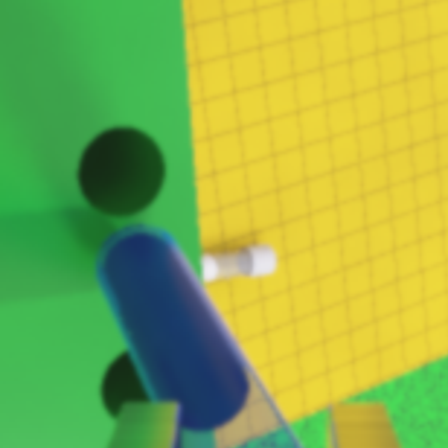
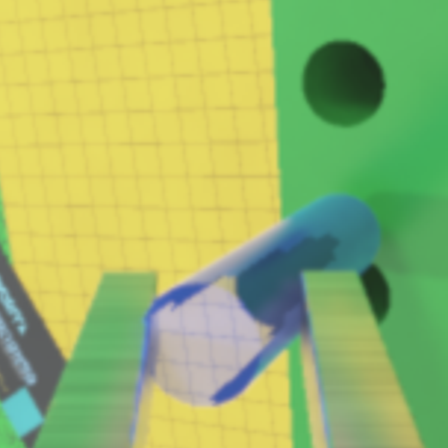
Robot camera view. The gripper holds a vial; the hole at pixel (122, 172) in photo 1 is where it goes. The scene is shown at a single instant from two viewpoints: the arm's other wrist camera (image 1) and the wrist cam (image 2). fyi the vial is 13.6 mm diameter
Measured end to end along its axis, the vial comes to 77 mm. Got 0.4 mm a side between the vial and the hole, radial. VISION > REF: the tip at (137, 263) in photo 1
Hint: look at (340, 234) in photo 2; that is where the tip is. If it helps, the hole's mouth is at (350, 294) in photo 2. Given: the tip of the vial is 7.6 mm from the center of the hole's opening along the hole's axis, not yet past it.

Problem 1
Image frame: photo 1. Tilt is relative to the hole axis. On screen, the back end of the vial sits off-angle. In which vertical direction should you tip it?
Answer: Up
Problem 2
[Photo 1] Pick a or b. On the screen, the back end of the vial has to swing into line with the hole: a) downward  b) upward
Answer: b
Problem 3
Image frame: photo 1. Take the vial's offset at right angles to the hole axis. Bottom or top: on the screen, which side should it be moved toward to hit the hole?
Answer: top
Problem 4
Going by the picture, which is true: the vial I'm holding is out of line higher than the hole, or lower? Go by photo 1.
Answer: lower
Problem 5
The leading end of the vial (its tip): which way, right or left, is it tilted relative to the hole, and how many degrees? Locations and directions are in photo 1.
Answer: Right, 7°
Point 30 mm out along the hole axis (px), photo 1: (188, 212)
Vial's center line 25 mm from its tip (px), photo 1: (174, 331)
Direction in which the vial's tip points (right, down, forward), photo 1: [-0.27, -0.44, 0.85]
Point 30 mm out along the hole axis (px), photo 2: (289, 356)
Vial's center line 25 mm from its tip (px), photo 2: (306, 261)
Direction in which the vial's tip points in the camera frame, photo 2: [0.27, -0.15, 0.95]
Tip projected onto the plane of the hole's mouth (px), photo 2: (354, 222)
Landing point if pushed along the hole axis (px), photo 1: (122, 251)
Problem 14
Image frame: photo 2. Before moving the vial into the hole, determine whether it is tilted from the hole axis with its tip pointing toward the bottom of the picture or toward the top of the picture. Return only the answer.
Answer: Down
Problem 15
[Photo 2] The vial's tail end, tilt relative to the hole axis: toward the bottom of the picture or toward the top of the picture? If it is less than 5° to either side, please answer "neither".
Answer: Up
